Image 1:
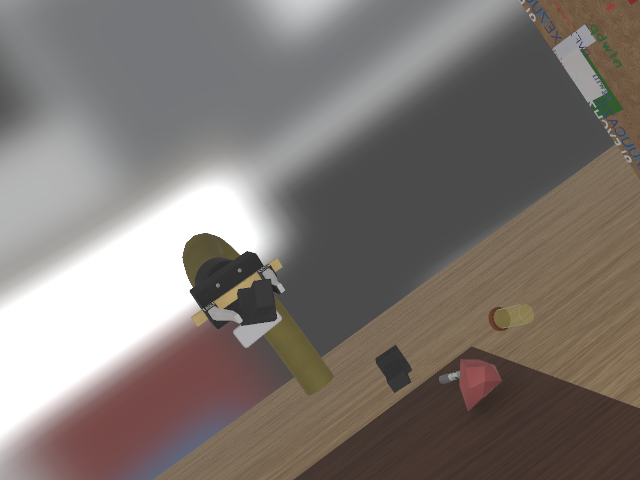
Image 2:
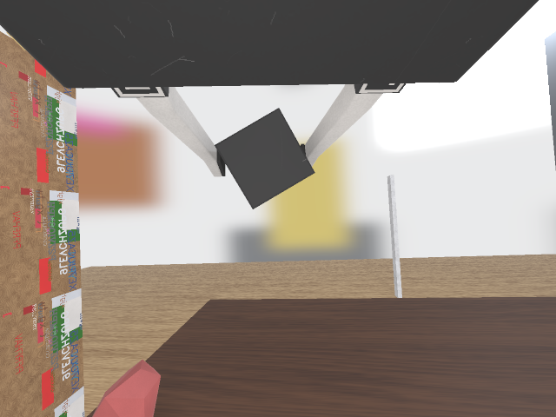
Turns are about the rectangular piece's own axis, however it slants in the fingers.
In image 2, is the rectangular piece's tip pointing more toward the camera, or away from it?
away
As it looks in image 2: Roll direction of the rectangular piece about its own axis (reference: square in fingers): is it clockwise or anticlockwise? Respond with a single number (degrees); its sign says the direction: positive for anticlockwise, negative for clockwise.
28
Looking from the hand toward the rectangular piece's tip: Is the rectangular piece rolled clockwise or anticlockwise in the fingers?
anticlockwise
